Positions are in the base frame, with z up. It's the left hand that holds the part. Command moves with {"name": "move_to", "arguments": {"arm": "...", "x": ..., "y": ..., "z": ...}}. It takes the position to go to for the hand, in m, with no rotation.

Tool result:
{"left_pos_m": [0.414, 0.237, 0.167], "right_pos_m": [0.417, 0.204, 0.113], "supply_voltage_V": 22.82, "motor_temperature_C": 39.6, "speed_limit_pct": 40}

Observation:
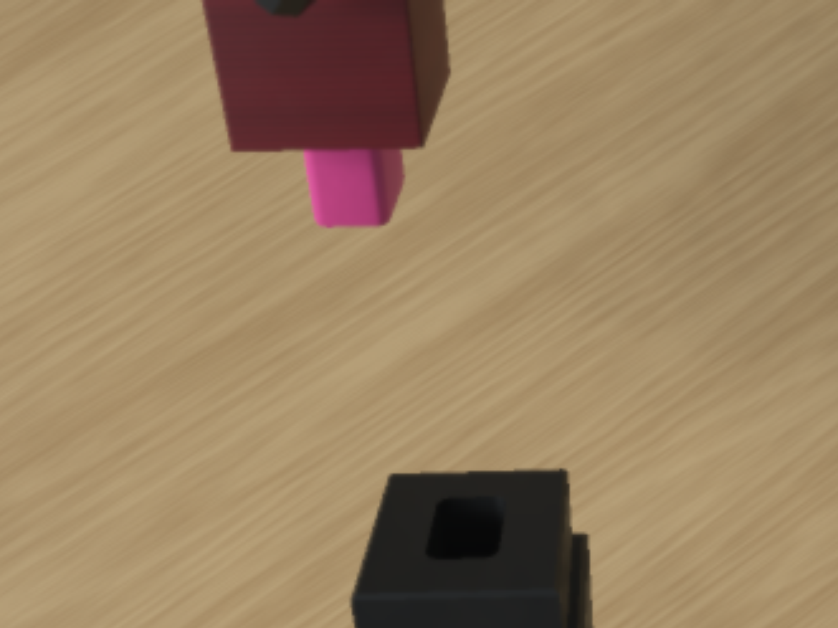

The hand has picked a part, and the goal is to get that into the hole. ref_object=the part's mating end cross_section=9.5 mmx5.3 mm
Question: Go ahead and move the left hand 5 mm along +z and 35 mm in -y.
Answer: {"name": "move_to", "arguments": {"arm": "left", "x": 0.414, "y": 0.202, "z": 0.172}}
